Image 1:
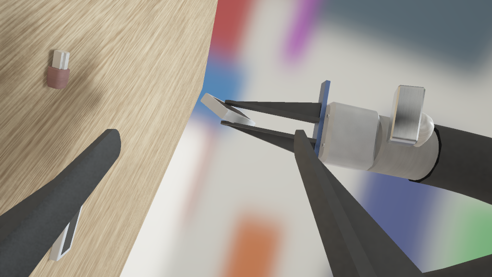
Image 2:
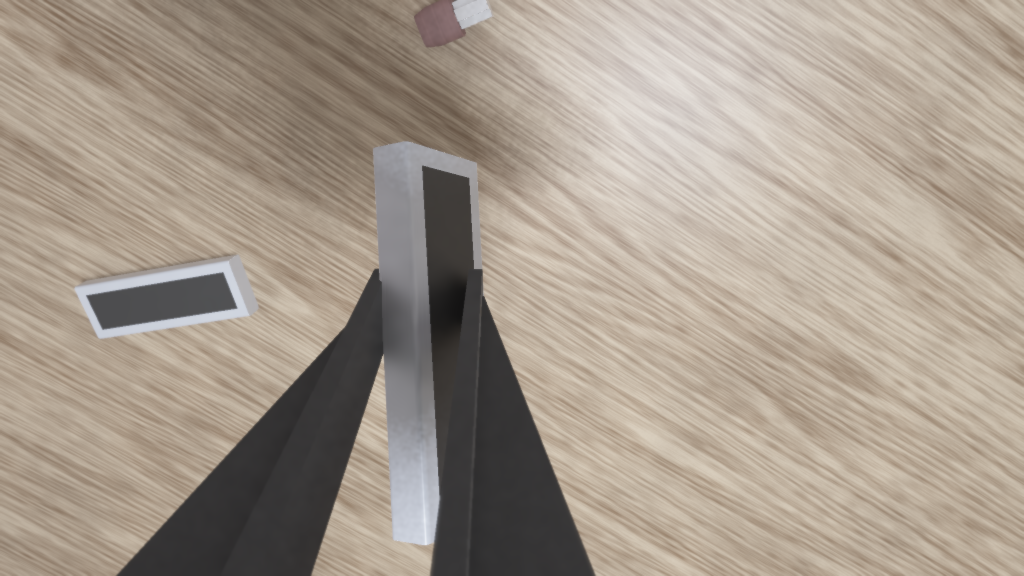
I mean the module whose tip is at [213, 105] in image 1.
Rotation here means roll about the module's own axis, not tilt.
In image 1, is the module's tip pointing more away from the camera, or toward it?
Toward

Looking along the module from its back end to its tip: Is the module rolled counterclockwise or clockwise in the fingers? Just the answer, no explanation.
Counterclockwise
